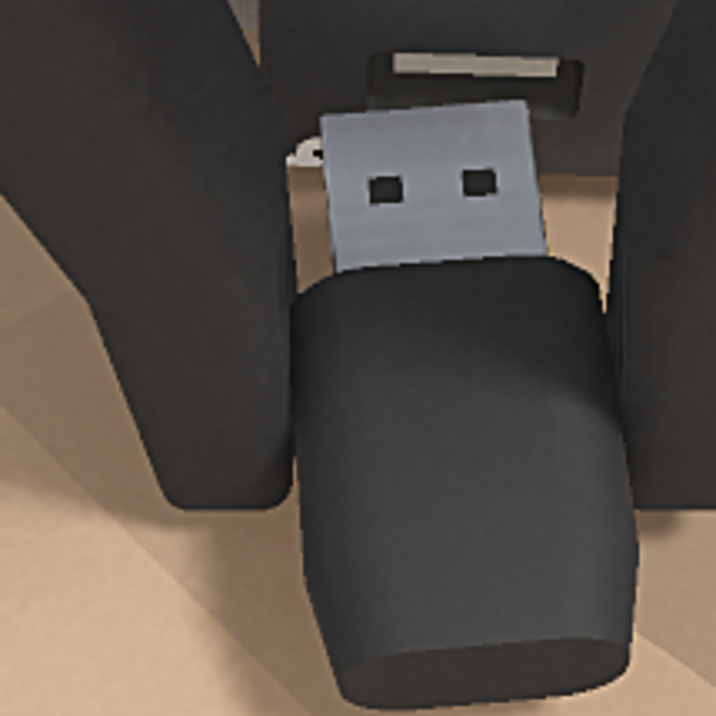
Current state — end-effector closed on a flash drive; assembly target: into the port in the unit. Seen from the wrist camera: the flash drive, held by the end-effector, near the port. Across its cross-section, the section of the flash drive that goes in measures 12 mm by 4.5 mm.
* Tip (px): (423, 127)
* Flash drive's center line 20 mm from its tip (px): (457, 428)
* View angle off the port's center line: 46 degrees
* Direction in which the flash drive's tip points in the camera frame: [-0.10, -0.87, 0.49]
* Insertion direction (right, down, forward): [0.00, -0.80, 0.59]
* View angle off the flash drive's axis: 54 degrees
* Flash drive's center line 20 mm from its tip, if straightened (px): (421, 407)
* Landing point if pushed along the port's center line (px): (424, 84)
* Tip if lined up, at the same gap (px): (475, 129)
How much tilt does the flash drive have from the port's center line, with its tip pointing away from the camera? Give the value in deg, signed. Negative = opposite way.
-7
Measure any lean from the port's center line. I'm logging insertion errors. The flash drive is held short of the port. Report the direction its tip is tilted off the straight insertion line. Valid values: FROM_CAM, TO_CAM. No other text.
TO_CAM
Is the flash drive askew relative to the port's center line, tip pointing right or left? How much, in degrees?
6 degrees left
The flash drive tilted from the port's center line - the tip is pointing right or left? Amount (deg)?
6 degrees left
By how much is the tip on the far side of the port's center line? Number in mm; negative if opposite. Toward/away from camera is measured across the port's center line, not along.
0
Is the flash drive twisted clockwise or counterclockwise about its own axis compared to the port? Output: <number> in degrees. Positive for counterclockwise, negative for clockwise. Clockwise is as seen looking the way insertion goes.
3
